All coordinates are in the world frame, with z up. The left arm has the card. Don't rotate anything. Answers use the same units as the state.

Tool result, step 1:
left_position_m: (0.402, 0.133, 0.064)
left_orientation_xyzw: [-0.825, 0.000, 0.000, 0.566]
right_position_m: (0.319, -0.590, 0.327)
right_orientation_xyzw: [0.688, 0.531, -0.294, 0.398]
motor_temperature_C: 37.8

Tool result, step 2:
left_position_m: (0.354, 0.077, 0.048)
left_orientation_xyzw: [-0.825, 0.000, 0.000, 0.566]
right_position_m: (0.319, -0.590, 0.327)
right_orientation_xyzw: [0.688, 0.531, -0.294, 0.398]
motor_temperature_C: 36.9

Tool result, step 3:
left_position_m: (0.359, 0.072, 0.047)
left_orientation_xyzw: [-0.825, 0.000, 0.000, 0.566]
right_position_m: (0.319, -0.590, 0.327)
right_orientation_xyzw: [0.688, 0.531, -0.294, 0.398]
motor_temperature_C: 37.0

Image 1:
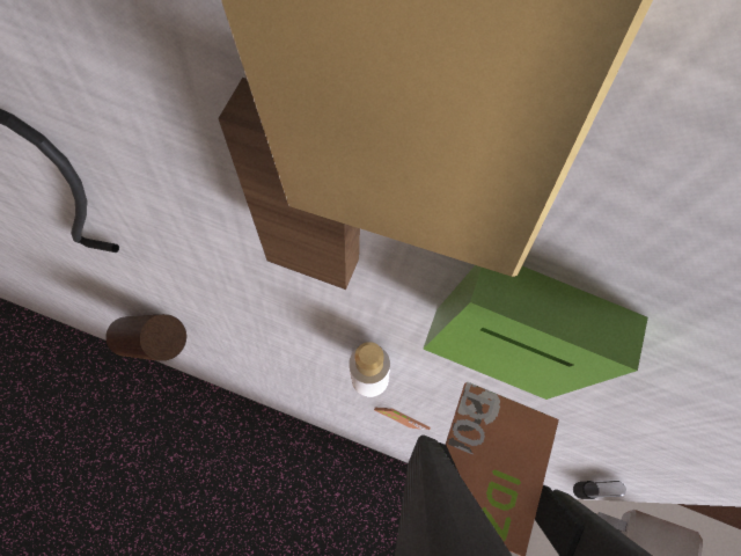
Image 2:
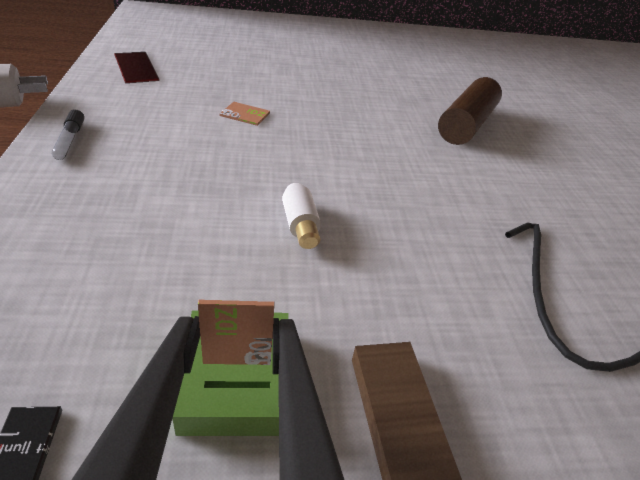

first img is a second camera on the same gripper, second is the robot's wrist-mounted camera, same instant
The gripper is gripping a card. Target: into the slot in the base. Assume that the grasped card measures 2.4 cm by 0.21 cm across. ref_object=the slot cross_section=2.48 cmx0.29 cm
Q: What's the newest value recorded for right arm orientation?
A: [0.688, 0.531, -0.294, 0.398]
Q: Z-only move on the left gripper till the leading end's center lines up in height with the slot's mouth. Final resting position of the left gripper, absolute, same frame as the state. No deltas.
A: (0.359, 0.072, 0.033)
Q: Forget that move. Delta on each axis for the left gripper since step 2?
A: (0.005, -0.005, -0.001)
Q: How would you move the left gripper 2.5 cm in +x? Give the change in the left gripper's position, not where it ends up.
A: (0.025, 0.000, 0.000)
